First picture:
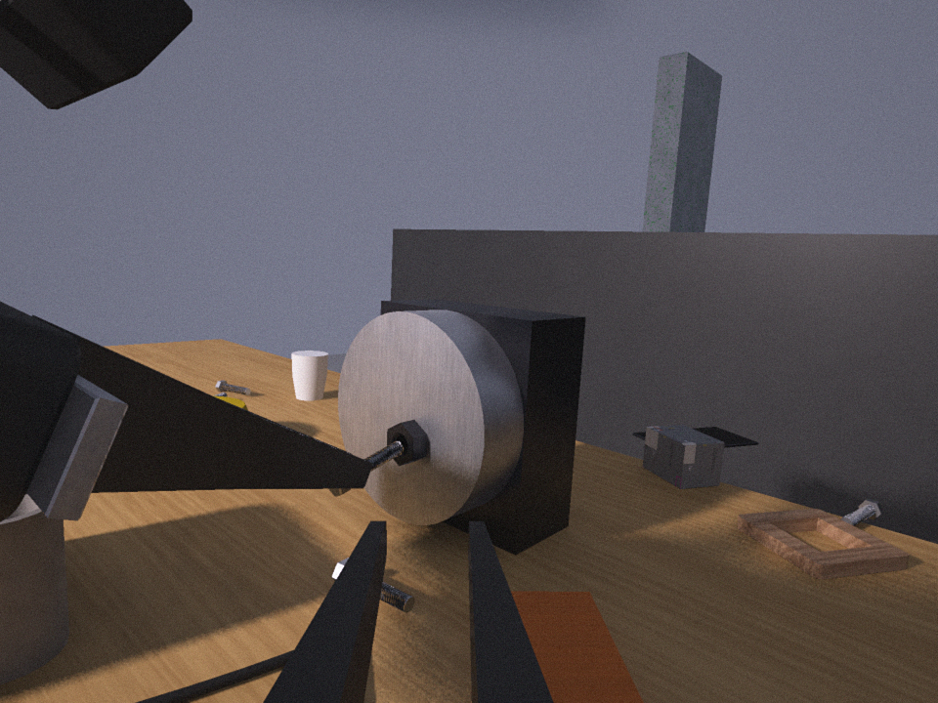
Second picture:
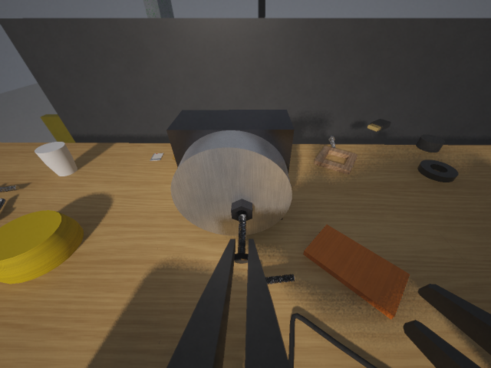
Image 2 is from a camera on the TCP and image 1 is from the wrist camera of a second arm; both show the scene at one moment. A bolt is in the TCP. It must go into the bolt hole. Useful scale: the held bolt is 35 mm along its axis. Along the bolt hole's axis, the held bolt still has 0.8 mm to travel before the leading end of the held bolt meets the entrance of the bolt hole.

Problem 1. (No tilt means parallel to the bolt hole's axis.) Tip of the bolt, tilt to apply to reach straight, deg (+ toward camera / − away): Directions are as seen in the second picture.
-14°
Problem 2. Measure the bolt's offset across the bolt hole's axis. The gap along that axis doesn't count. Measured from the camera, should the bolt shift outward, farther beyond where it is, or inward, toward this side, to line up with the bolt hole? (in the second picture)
Inward
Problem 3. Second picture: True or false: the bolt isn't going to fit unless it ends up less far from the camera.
True
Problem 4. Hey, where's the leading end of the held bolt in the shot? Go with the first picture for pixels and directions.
[399, 447]
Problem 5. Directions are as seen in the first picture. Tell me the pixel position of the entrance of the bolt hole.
[399, 444]
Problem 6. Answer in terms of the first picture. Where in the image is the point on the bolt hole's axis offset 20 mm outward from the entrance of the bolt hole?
[362, 454]
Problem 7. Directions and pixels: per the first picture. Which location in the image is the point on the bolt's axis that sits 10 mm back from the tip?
[381, 457]
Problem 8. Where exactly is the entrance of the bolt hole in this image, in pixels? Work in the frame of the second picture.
[241, 214]
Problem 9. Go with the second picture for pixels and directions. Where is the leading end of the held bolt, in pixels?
[242, 216]
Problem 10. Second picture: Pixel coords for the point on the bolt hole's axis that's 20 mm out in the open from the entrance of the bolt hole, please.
[240, 235]
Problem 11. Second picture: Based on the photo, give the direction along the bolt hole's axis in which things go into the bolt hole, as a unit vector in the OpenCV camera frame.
[-0.01, -0.63, 0.77]
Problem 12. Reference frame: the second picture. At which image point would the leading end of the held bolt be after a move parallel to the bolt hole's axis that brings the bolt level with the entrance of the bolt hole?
[242, 215]
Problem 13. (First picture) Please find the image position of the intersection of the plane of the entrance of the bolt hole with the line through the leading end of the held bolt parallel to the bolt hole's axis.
[400, 446]
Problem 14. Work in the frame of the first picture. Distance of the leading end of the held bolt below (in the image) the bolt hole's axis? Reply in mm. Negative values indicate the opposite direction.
1.0
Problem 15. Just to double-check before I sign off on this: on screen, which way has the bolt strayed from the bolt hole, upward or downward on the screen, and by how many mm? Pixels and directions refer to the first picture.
Downward, 1.0 mm
